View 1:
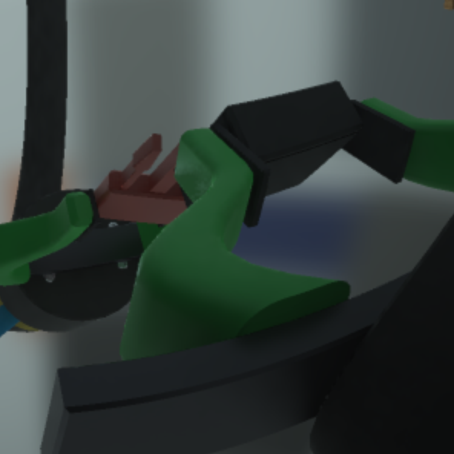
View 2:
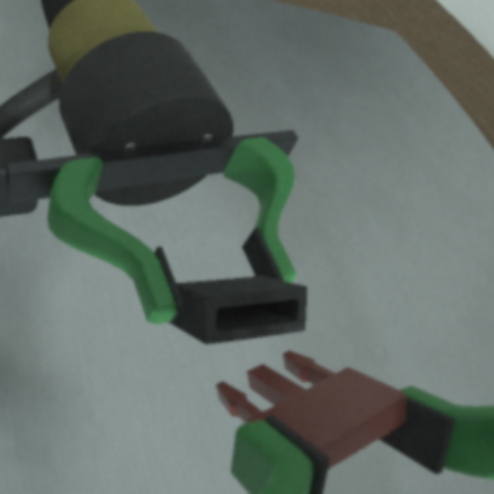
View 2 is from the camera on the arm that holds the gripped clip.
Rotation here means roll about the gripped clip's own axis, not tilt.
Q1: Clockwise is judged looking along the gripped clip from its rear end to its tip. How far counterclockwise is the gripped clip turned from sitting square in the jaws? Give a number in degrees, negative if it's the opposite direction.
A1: 17
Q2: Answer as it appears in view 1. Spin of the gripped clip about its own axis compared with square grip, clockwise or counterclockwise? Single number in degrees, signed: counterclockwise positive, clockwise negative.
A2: -17
